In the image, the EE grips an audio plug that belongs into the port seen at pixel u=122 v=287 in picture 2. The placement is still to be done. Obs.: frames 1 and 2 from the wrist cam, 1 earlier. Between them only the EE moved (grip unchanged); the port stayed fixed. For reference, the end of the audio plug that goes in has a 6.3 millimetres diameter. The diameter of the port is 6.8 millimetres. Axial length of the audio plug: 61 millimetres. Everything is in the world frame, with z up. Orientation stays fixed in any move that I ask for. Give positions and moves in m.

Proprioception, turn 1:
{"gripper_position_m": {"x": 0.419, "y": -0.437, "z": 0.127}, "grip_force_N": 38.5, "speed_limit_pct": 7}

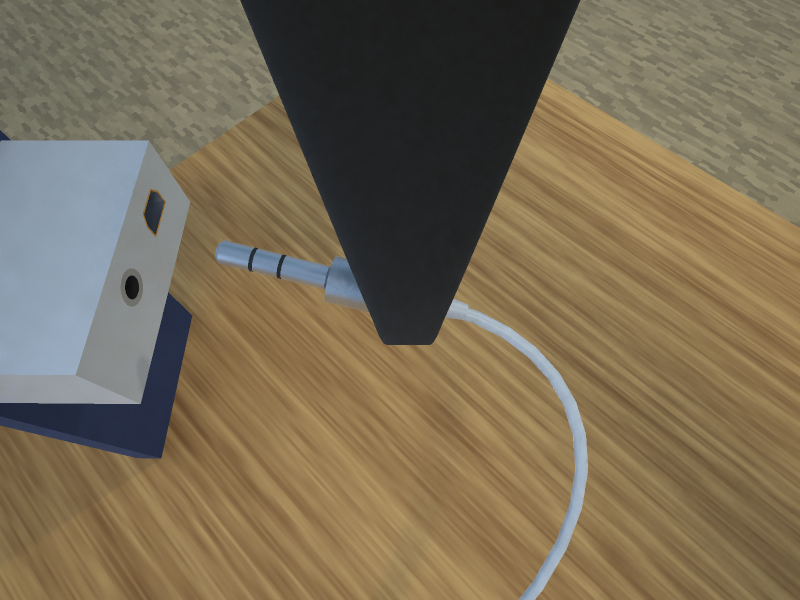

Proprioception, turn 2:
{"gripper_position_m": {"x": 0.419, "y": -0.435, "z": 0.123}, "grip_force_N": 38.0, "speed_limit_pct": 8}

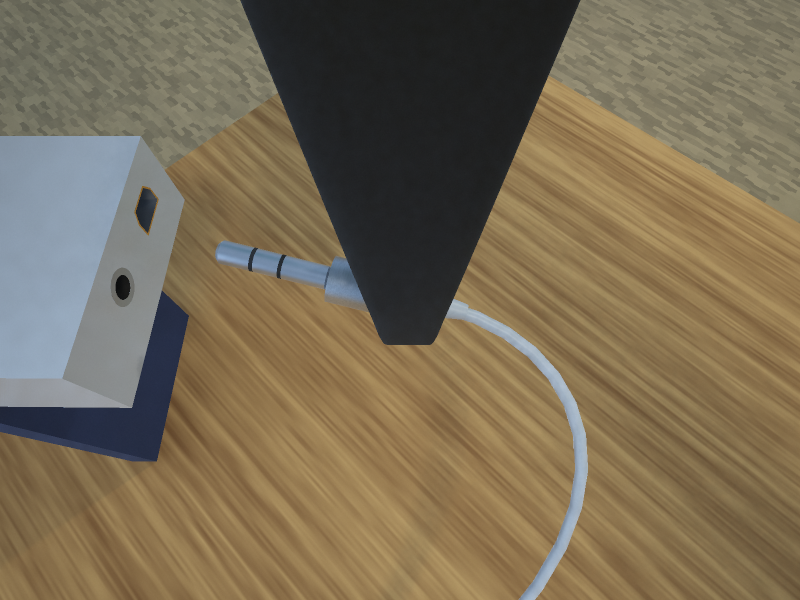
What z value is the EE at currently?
0.123 m
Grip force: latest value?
38.0 N
